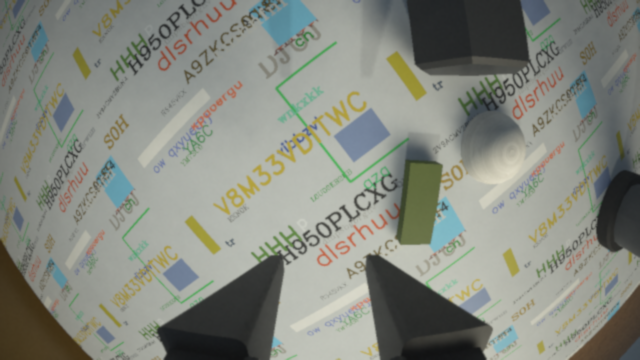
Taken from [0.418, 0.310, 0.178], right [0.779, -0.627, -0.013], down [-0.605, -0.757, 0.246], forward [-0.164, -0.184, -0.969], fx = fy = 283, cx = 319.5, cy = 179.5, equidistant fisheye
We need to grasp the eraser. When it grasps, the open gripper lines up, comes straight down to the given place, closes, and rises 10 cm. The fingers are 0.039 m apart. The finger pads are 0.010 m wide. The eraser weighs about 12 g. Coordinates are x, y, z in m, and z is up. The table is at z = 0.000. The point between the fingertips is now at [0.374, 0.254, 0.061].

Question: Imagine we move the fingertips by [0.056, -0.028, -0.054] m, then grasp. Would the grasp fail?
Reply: No
